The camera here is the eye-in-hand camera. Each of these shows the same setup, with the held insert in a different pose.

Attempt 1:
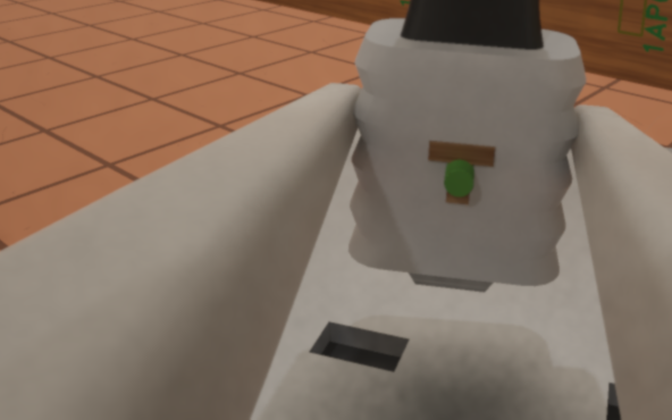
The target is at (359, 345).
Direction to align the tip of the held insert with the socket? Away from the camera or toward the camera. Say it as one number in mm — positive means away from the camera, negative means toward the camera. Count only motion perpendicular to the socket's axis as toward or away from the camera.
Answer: -3
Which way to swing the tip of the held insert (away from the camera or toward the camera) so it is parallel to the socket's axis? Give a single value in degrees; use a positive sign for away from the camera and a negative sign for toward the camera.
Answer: 0
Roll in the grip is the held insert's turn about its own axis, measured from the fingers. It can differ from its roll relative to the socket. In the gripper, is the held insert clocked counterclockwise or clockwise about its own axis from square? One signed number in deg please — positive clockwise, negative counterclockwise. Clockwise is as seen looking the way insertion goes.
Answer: 0
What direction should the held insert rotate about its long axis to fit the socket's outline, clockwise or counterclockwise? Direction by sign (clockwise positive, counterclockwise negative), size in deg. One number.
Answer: 11
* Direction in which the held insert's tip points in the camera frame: [-0.05, 0.95, 0.31]

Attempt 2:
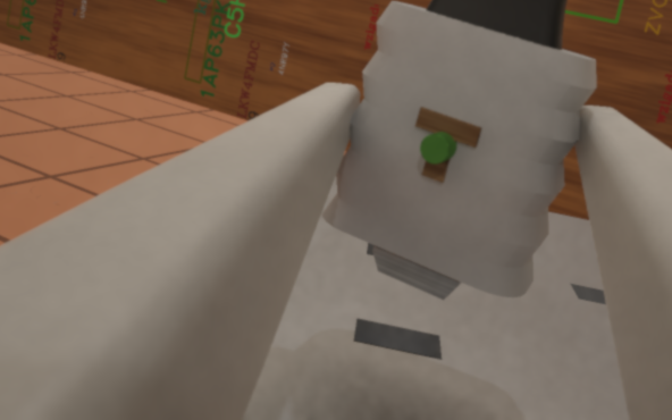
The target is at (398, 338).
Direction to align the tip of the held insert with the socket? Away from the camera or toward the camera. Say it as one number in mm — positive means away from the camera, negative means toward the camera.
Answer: 6
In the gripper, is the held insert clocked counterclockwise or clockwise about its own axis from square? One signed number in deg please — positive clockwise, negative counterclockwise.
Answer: 15
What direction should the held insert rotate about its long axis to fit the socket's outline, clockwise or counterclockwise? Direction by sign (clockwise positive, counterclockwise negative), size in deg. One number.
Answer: -20
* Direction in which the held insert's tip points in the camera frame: [-0.27, 0.95, 0.13]

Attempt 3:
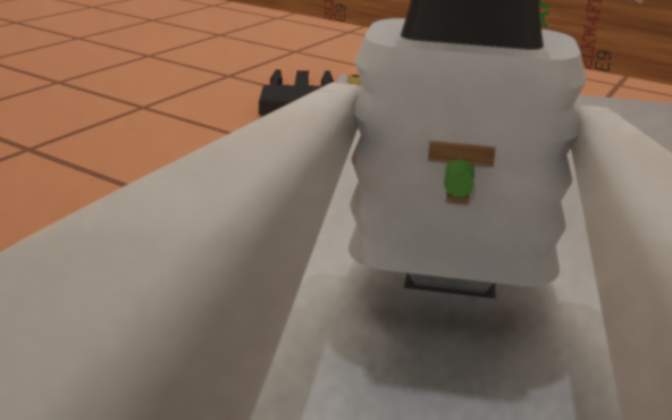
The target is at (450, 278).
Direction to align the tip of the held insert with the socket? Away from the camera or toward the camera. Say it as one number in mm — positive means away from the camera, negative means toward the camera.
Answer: 0
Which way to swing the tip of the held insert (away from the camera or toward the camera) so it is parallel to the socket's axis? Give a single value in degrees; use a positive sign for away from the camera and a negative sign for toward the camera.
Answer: 0
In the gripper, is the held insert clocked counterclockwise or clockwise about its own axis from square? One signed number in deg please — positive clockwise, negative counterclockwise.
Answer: 0
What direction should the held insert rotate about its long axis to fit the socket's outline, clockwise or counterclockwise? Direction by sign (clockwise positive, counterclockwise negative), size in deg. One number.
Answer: 0
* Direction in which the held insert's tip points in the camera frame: [-0.05, 0.95, 0.31]

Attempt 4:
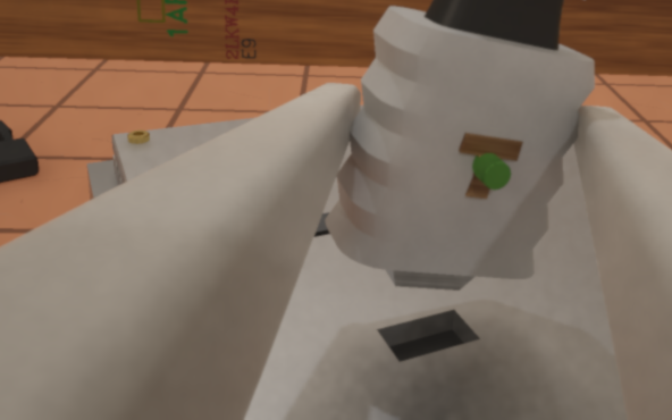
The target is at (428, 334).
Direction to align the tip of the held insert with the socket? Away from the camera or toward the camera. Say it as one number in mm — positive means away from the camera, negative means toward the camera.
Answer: -1
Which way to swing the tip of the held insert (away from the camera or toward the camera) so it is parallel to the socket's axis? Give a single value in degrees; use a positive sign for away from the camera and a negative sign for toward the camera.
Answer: 7
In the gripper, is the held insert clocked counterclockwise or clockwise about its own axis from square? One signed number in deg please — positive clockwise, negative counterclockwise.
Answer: -26
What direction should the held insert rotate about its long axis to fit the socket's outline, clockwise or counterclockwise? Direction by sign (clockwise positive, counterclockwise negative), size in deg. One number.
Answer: -7
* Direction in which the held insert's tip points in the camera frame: [-0.25, 0.95, 0.21]
